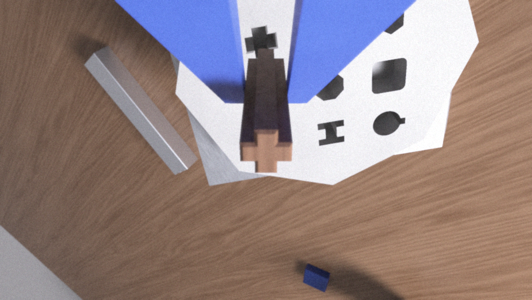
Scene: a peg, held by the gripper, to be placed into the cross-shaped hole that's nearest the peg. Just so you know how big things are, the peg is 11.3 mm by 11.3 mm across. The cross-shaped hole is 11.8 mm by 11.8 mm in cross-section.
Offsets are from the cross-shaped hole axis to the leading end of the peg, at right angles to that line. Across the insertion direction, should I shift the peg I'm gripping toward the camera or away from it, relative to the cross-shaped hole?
I should shift it away from the camera.
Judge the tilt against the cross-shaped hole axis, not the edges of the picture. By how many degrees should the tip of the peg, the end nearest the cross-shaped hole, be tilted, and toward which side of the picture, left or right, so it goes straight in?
5° to the left
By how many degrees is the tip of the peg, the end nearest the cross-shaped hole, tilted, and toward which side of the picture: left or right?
5° to the right
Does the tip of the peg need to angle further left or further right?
Further left
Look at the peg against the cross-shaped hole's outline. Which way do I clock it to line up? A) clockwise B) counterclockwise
B
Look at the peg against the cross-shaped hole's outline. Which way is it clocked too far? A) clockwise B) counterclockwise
A
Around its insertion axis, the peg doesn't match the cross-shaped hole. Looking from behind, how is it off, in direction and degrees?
Clockwise by 8°
